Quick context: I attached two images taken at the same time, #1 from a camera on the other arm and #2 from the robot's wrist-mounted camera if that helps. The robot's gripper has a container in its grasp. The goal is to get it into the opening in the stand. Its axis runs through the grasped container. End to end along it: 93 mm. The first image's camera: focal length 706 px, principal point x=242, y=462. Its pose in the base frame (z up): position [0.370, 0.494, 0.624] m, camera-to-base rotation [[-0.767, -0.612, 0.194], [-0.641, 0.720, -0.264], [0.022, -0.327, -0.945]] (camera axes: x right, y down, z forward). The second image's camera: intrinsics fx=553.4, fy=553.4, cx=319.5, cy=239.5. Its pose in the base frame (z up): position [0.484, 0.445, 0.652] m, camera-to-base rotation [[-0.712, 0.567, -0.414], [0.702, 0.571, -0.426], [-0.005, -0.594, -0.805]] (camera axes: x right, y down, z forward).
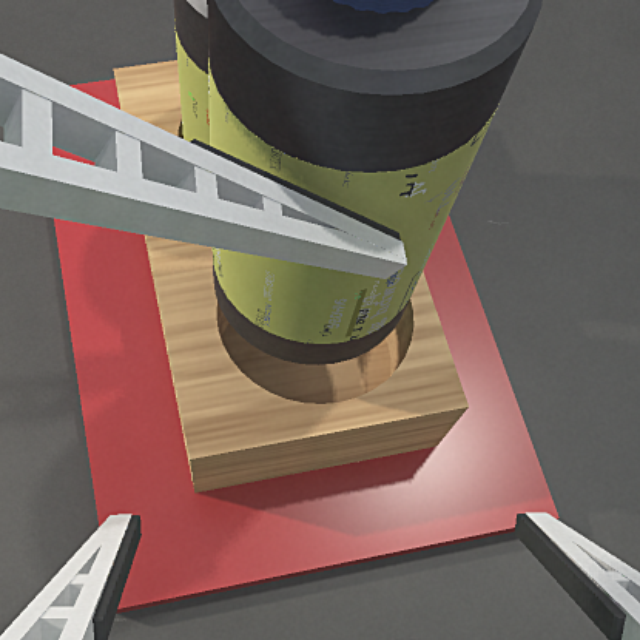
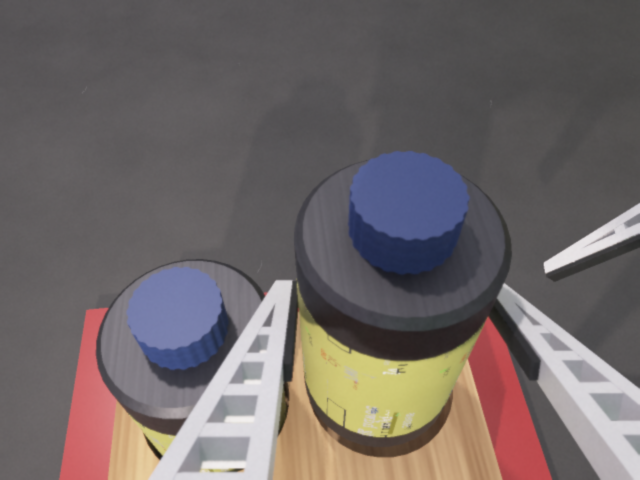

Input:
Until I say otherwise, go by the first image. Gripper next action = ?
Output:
Shift the container 2.9 mm right and 1.6 mm to the near side. Then guide it straight in.
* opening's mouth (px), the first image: x=315, y=313
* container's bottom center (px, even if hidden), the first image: x=310, y=281
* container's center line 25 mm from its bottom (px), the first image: x=324, y=215
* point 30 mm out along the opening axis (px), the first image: x=331, y=242
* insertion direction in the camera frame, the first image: [-0.02, 0.33, 0.94]
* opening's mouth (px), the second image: x=379, y=382
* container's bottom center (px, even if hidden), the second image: x=375, y=375
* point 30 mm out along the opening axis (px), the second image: x=387, y=345
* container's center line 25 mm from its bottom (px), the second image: x=381, y=342
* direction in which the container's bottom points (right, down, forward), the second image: [0.01, 0.60, 0.80]
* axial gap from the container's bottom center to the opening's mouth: 11.3 mm
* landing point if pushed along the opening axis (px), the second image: x=373, y=388
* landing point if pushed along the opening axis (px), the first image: x=305, y=305
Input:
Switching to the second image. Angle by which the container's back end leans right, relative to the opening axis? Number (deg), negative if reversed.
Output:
0
